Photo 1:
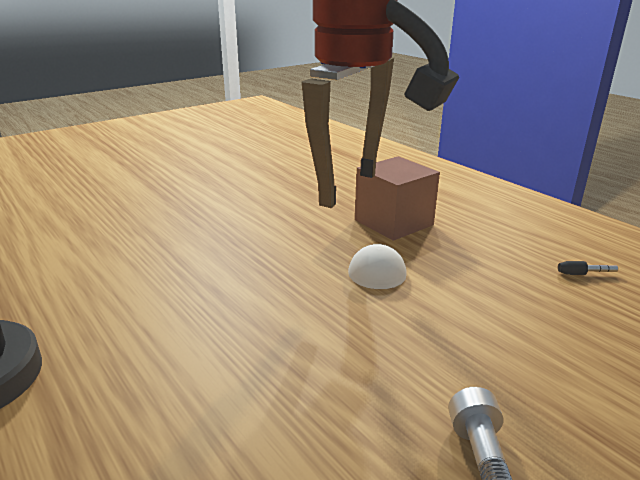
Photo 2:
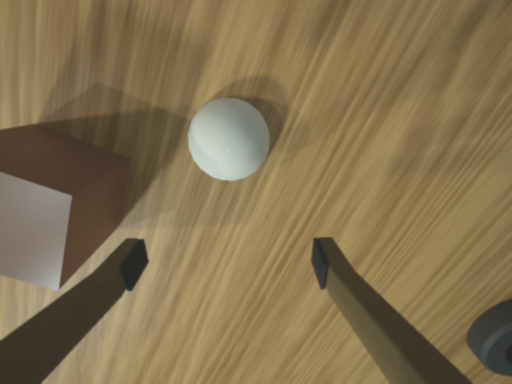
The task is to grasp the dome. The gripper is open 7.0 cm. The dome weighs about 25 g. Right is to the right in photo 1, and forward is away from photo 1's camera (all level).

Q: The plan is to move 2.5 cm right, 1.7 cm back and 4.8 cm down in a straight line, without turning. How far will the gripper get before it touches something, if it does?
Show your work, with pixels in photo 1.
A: Path of the gripper's tip: [348, 189] to [375, 246]
Height above the table: 8.1 cm to 3.3 cm
Nothing is in the way.
Answer: All the way
